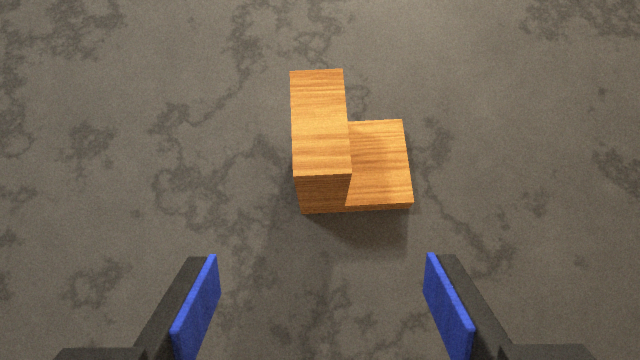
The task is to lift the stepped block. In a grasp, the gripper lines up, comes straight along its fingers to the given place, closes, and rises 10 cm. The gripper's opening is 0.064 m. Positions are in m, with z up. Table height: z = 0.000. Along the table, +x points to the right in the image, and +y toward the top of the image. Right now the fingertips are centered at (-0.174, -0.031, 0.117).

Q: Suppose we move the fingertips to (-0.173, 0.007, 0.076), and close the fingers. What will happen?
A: The fingers miss it, and close on air.
